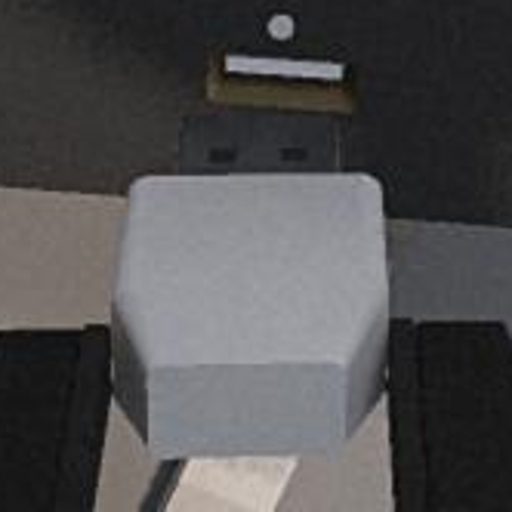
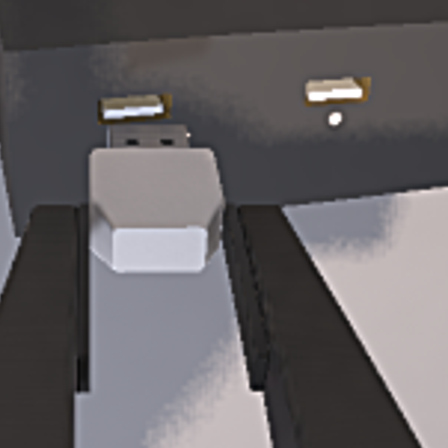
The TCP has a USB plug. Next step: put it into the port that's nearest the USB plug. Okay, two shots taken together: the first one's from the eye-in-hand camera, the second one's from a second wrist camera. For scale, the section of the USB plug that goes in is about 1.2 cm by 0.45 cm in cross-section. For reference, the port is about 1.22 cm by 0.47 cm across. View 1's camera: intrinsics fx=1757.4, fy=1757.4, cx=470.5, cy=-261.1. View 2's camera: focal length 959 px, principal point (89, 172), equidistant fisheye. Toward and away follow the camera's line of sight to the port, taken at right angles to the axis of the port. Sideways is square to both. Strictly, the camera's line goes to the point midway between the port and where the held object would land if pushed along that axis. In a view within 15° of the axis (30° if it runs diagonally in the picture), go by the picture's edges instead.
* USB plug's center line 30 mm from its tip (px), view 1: (247, 408)
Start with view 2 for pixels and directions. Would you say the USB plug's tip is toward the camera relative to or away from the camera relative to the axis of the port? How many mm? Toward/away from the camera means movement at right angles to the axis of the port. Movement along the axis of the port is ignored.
0 mm
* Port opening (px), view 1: (281, 82)
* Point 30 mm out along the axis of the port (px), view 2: (181, 212)
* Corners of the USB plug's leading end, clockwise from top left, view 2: (108, 123), (186, 123), (184, 149), (108, 149)
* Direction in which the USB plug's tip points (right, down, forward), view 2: [0.00, -0.52, 0.86]
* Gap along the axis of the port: 9 mm
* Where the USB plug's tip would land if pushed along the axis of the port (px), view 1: (281, 82)
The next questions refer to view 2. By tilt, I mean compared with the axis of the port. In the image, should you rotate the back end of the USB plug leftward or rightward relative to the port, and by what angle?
Rightward, 8.7°
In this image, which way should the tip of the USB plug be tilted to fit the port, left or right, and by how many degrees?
Left, 8.7 degrees
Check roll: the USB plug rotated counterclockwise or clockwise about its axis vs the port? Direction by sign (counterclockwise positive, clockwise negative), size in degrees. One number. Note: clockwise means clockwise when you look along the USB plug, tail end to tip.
-0.6
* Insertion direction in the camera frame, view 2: [-0.17, -0.53, 0.83]
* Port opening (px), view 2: (135, 109)
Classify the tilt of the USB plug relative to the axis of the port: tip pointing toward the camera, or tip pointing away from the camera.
Away
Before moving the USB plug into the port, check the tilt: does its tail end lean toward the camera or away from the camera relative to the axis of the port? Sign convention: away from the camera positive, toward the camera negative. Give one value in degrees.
-5.0
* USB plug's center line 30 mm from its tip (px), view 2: (159, 249)
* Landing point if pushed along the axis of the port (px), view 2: (135, 109)
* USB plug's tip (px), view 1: (260, 139)
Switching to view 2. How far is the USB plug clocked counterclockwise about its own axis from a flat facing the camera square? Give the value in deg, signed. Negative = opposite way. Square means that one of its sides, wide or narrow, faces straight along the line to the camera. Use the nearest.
-7.1
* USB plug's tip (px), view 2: (147, 136)
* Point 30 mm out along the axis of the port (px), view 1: (196, 307)
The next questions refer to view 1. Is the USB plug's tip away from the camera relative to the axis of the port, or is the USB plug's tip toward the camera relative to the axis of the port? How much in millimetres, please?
0 mm
